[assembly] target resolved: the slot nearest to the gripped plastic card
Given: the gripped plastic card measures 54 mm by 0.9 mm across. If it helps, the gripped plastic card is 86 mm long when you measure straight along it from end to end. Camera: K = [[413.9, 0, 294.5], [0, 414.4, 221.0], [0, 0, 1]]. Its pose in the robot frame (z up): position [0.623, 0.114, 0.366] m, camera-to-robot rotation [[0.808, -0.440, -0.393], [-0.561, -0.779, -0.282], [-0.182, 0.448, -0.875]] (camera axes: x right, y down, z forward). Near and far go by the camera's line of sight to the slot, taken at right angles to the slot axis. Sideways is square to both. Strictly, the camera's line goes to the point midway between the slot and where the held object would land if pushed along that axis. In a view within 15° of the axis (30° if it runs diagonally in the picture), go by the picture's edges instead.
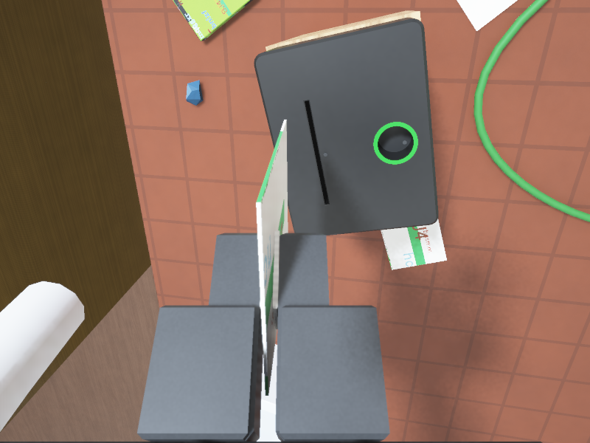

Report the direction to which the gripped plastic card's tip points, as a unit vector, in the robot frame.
[-0.14, 0.05, -0.99]
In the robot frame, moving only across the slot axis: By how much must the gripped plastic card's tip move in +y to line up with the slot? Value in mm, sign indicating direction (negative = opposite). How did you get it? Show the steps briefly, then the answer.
Move right ≈ 7.0 mm, along [0.52, -0.86, 0.00]
Move away from the camera ≈ -1.9 mm, along [-0.86, -0.52, 0.00]
y: 7.0 × -0.86 + -1.9 × -0.52 = -5.0 mm
Answer: -5.0
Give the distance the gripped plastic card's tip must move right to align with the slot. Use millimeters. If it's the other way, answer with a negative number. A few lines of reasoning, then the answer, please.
Tip at (286, 184), slot at (317, 155)
Gap along the axis ≈ 44.2 mm
Pushed straight in, it lands at (303, 152)
Its miss has a component of 13.6 px left
Scale that way ≈ 1.95 px/mm
Offset = 13.6 / 1.95 = 7.0 mm
Answer: 7.0
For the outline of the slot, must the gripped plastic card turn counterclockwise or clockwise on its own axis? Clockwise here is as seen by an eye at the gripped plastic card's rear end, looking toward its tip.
counterclockwise
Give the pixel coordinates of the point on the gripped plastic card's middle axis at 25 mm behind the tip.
(282, 207)
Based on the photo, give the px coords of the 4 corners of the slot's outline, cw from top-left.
(304, 102), (308, 101), (328, 204), (324, 204)
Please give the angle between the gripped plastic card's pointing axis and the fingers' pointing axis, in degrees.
33
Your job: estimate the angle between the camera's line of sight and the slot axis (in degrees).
19
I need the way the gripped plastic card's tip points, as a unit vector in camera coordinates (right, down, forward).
[0.04, -0.42, 0.91]
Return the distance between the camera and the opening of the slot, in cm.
21.5 cm
